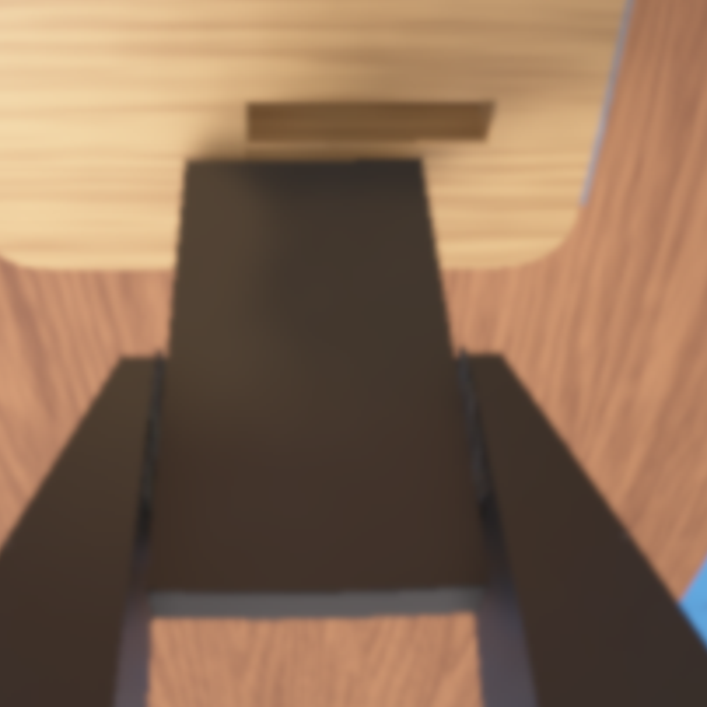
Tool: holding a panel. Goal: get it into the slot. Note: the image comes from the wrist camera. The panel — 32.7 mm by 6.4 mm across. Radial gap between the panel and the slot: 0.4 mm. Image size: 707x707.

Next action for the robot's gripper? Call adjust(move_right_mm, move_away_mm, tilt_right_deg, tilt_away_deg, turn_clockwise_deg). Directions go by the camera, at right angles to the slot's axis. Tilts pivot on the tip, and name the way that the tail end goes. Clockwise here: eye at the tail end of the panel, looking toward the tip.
adjust(9.7, -6.9, 0, 0, 0)
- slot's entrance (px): (370, 123)
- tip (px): (303, 175)
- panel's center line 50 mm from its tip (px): (314, 487)
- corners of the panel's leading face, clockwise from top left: (184, 158), (422, 156), (418, 191), (186, 193)
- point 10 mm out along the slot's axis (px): (376, 172)
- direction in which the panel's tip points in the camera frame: [0.00, -0.61, 0.79]
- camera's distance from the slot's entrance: 14.1 cm
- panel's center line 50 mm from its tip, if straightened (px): (314, 487)
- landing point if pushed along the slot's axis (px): (303, 167)
